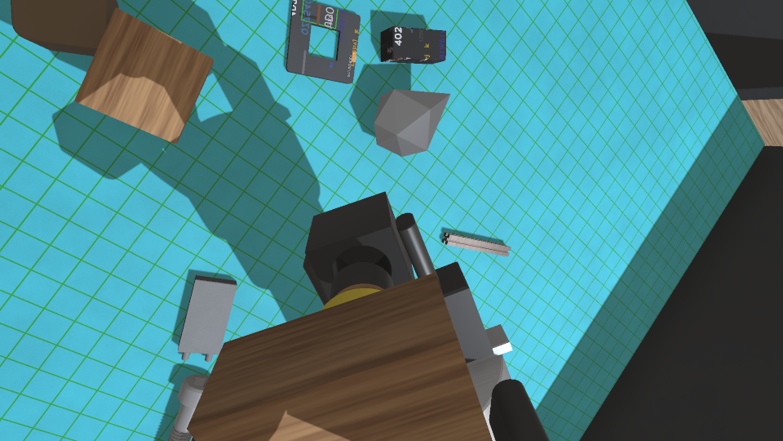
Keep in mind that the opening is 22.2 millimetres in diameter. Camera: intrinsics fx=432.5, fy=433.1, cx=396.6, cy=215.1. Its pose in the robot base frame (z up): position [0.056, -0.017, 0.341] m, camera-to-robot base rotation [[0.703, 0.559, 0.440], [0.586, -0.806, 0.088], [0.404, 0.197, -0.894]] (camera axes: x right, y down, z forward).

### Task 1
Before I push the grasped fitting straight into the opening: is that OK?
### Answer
Yes. It's lined up and straight, so guide it straight in.
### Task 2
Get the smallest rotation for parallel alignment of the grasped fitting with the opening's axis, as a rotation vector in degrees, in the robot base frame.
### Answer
[0, 0, 0]
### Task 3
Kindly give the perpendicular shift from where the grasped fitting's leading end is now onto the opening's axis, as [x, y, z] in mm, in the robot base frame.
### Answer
[0.0, -0.1, 0.0]
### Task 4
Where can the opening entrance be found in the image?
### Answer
(362, 272)
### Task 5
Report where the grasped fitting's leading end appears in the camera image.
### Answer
(362, 288)
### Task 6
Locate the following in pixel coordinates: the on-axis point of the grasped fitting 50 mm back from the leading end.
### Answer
(365, 398)
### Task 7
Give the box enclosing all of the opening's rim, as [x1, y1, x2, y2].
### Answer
[332, 245, 391, 297]
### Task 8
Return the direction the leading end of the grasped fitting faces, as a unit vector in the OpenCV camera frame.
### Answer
[-0.09, -0.38, 0.92]
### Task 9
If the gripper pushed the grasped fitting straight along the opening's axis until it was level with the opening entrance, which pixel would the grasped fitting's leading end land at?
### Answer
(362, 271)
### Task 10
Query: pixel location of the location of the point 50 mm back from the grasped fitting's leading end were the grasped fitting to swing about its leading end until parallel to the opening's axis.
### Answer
(365, 400)
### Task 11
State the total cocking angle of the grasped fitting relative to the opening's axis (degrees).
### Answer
1°
